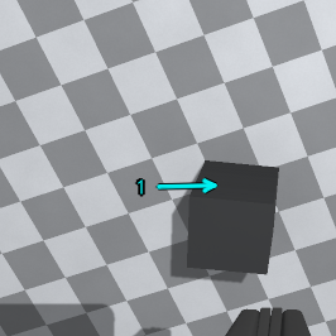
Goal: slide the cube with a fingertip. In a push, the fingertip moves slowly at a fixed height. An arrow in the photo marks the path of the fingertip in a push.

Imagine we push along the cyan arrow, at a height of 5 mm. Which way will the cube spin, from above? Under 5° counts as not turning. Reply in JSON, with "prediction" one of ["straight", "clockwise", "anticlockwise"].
{"prediction": "clockwise"}
